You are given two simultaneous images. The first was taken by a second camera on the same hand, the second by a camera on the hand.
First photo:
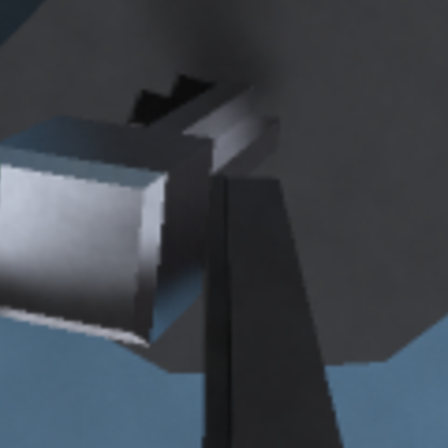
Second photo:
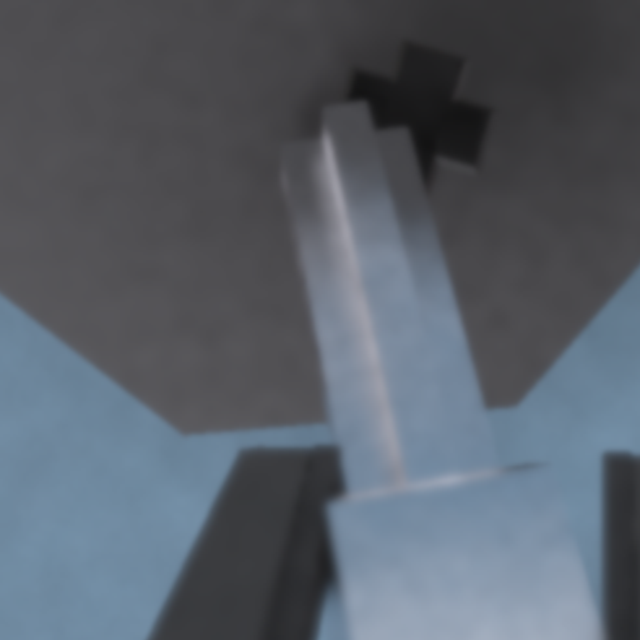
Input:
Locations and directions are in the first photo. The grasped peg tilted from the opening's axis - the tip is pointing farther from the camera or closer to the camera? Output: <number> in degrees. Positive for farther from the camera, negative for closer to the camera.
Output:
26
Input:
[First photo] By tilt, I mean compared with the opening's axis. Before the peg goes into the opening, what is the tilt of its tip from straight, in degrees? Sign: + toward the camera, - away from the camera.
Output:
-26°
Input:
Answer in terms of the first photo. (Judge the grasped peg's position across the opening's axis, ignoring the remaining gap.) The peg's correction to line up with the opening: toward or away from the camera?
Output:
Away
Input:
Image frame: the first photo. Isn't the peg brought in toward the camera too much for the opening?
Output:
Yes
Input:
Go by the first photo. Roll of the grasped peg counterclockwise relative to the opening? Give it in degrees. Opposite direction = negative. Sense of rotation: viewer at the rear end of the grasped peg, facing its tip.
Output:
17
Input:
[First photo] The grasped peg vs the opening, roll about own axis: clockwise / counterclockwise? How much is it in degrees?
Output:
17° counterclockwise
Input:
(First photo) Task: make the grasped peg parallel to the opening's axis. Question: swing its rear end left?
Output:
No
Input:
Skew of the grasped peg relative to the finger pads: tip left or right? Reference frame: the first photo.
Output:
Right
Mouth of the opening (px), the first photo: [185, 122]
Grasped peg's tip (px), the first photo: [234, 127]
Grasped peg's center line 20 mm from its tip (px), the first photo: [170, 174]
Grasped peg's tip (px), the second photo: [343, 147]
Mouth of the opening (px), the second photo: [414, 121]
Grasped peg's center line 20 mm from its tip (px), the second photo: [400, 394]
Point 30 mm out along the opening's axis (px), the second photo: [372, 308]
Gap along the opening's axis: 2.1 mm
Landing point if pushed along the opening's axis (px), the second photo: [346, 137]
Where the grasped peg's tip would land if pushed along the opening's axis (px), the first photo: [235, 113]
